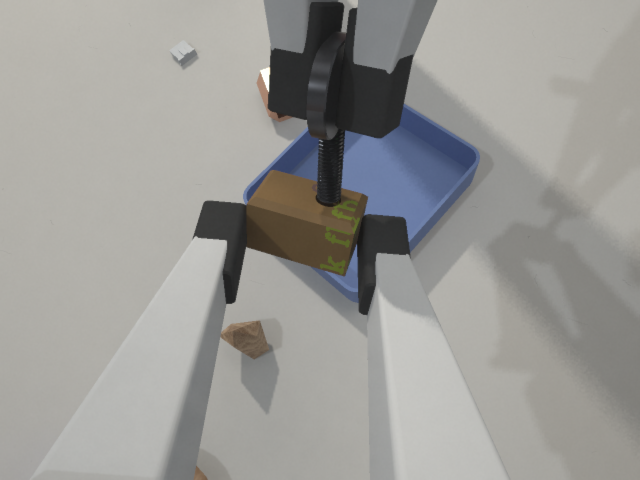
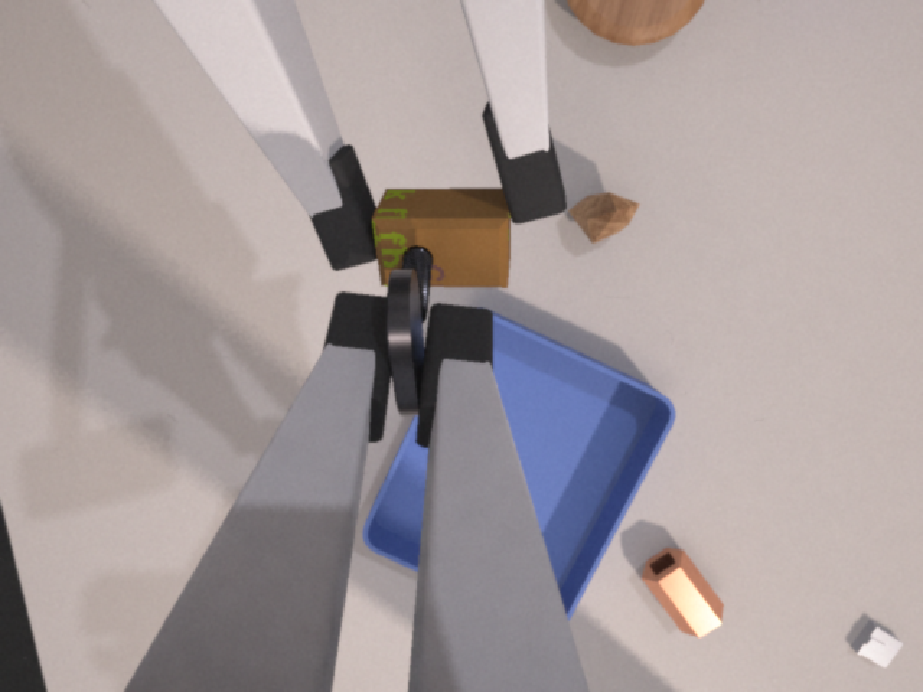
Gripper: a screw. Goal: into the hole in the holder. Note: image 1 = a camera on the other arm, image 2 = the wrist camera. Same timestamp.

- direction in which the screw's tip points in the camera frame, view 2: [0.02, -0.60, 0.80]
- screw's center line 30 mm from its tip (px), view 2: [406, 352]
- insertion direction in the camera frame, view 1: [-0.10, 0.74, 0.66]
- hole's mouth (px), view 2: [418, 259]
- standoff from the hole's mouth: 0.4 mm
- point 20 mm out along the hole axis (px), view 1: [339, 125]
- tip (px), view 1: [328, 197]
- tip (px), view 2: [417, 261]
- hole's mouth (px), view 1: [328, 198]
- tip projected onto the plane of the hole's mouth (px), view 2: [417, 260]
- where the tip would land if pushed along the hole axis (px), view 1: [328, 198]
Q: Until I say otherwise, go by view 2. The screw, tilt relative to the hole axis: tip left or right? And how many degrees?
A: left, 5°
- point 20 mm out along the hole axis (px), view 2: [400, 314]
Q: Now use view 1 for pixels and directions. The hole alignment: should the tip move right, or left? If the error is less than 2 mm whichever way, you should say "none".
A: none
